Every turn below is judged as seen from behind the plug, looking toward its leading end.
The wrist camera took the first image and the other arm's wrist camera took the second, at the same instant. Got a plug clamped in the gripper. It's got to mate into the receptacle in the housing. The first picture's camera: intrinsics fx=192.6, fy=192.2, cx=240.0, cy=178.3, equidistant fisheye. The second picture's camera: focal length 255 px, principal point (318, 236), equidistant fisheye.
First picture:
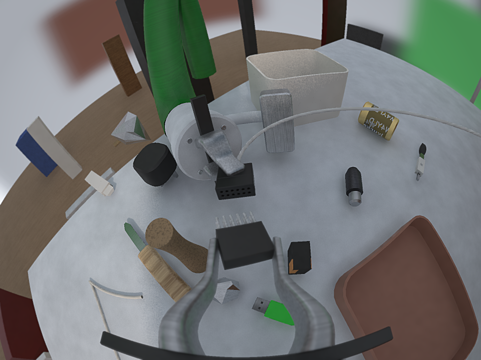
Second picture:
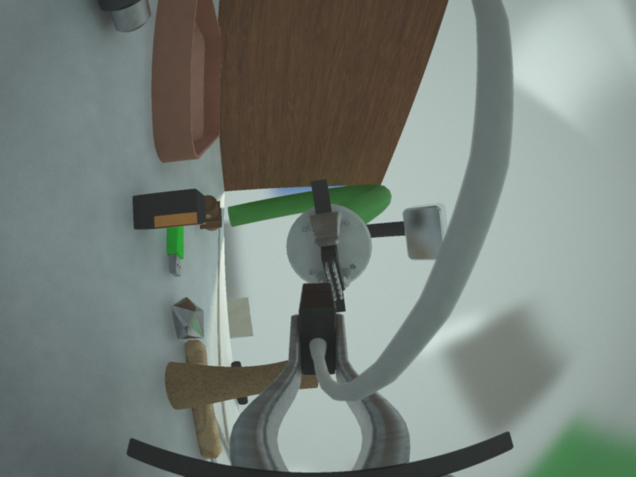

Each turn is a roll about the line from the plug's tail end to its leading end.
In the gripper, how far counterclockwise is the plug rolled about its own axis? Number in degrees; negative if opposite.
-5
